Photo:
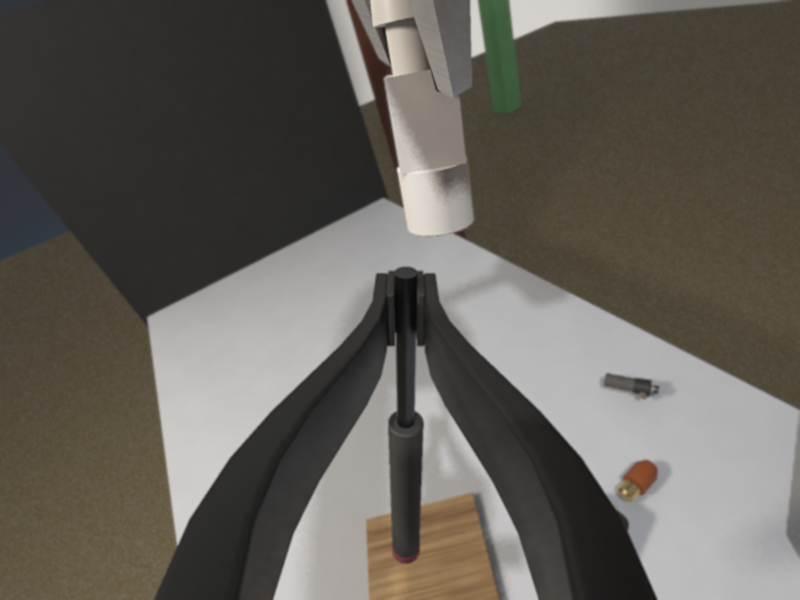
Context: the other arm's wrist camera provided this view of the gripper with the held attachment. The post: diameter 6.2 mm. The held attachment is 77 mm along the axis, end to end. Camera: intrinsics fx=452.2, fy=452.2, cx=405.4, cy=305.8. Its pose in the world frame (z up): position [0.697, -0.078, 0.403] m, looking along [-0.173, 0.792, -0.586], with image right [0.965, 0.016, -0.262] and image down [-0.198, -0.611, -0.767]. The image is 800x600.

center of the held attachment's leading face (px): [440, 223]
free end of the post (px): [405, 272]
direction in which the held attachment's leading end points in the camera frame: [0.17, 0.86, 0.48]
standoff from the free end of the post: 12 mm
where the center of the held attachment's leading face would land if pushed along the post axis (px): [438, 264]
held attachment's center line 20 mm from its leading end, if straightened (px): [444, 144]
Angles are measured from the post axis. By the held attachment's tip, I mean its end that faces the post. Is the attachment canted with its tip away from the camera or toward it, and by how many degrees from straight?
Tip toward the camera, 6°
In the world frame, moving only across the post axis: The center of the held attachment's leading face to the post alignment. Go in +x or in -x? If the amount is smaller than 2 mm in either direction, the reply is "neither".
-x
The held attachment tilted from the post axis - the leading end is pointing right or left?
right
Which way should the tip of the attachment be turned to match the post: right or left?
Left
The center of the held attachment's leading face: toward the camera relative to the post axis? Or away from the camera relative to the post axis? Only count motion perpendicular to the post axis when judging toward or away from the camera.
away
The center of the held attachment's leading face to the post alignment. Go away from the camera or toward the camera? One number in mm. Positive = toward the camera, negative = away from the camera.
5
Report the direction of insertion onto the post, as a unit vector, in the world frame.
[-0.26, -0.04, -0.96]
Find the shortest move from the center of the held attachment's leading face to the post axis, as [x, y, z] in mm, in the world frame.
[-8.5, -4.3, 2.5]
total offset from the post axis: 10 mm
